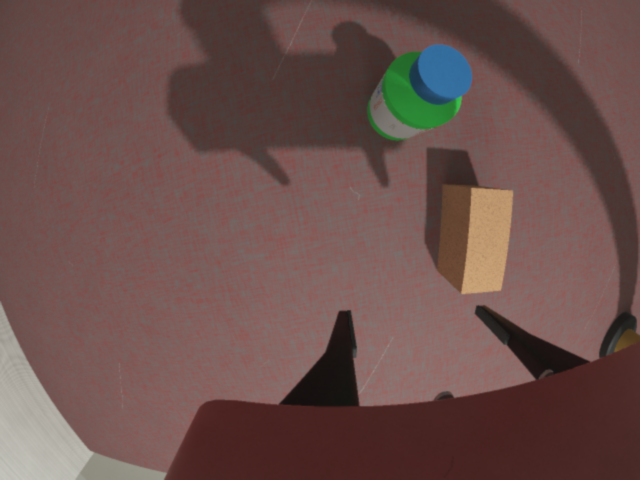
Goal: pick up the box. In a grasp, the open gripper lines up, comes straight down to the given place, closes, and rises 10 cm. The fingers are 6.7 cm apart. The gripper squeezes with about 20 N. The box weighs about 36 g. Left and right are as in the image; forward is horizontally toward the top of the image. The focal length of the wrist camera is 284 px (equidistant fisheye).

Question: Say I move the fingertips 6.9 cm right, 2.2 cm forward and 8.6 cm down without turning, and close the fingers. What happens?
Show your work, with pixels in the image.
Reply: Open fingertips: (429, 233) and (499, 234)
Their height above the table: 2.0 cm
Way in: clear.
The fingers overlap it by 3.2 cm from their tips.
Width at the pads: 3.6 cm
Once gripped, the pads press on it head-on.
Weight: about 36 g
Center of mass: (472, 235), 0.1 cm horizontally from the middle of where it's gripped
The pads can hold that.
Answer: It's held firmly, and lifts cleanly.
